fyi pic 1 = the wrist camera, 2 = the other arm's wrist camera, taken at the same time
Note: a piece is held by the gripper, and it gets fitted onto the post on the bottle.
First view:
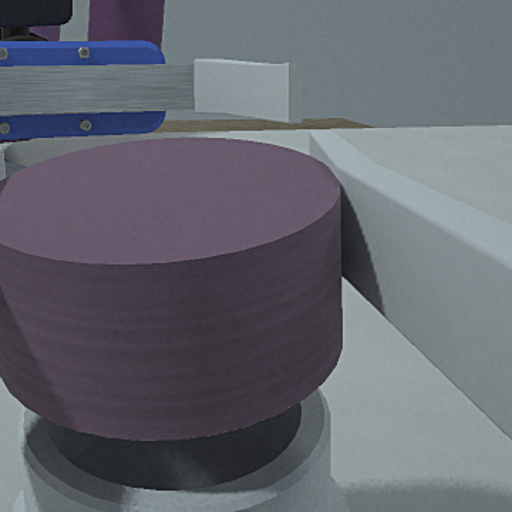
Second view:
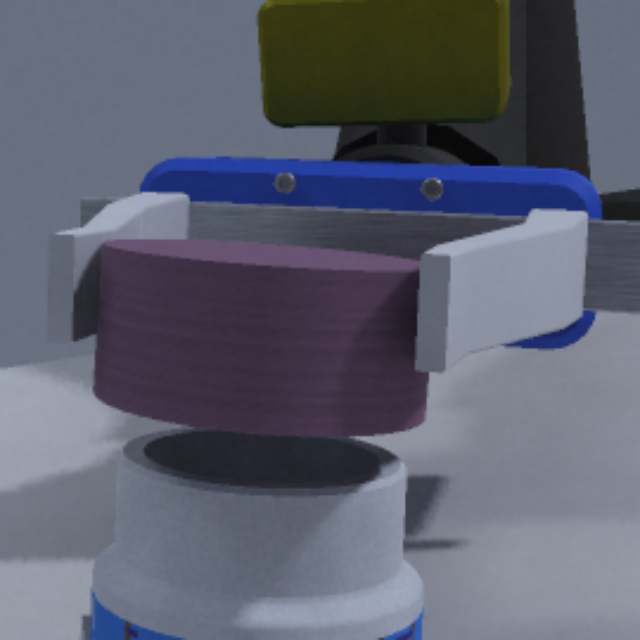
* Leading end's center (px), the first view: (168, 332)
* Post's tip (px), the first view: (172, 403)
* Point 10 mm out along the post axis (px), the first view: (169, 347)
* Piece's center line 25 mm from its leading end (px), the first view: (156, 189)
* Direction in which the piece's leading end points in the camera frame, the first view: [0.08, 0.96, 0.26]
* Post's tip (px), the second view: (261, 454)
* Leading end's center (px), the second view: (257, 402)
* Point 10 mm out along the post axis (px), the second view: (263, 397)
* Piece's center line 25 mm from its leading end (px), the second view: (268, 255)
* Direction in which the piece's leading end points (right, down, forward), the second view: [-0.07, 0.99, 0.08]
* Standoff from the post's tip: 9.9 mm
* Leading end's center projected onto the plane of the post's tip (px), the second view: (255, 460)
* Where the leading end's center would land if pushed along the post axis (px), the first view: (170, 386)

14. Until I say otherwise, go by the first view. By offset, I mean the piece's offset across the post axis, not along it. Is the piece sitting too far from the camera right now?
Yes

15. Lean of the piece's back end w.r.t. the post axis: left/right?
Left

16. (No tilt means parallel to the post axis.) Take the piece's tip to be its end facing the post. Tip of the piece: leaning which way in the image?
Right

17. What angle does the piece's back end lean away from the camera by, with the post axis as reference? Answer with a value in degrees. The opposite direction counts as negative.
-1
